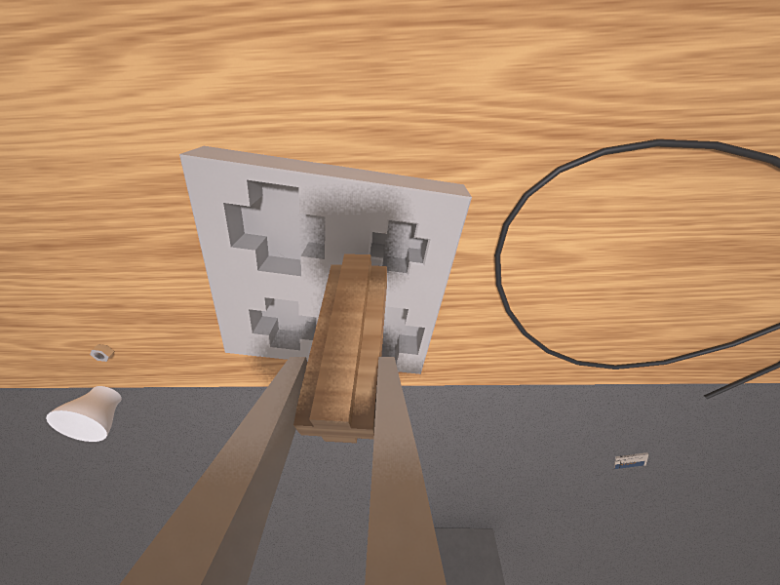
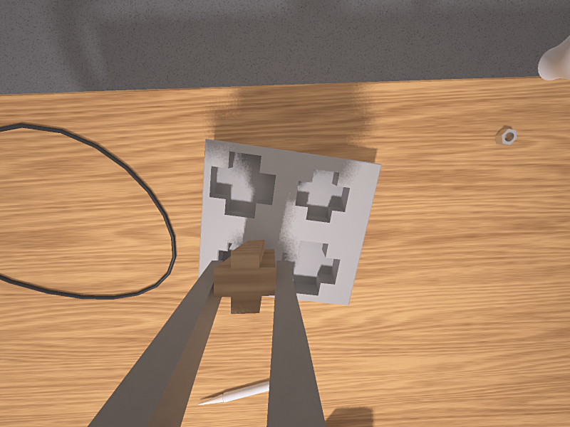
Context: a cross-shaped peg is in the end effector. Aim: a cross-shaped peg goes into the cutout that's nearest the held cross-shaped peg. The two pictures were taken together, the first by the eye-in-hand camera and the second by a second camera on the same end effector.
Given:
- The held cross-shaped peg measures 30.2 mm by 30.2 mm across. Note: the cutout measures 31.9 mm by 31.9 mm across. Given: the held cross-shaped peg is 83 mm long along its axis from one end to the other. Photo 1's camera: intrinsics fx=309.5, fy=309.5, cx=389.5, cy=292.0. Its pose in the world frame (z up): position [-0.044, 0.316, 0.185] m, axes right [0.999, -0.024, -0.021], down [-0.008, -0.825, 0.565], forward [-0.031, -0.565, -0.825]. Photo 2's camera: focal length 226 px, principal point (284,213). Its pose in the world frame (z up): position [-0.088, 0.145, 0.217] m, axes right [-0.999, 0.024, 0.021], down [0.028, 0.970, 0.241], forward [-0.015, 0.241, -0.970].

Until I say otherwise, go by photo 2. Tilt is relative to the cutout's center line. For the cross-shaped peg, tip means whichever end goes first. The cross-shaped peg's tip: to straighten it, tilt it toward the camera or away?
Toward, by 16°.
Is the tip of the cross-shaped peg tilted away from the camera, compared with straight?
Yes
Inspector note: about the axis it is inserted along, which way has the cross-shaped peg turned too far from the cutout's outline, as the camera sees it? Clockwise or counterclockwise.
counterclockwise
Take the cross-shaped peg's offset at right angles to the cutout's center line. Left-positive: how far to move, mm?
17.1 mm
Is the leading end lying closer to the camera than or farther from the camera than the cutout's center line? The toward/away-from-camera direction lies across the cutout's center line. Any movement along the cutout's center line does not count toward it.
Closer
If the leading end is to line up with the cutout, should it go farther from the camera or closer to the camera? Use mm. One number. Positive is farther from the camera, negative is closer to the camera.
15.4
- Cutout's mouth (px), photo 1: (398,248)
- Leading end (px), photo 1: (360,273)
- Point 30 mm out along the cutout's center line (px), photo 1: (398,276)
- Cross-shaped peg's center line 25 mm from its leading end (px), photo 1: (354,310)
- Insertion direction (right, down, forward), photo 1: [0.02, -0.57, 0.82]
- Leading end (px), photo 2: (256,257)
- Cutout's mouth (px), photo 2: (235,260)
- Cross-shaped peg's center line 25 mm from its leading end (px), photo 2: (254,262)
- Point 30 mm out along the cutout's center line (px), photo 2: (228,277)
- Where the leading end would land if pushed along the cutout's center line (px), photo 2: (258,251)
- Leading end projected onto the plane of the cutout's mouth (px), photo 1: (362,262)
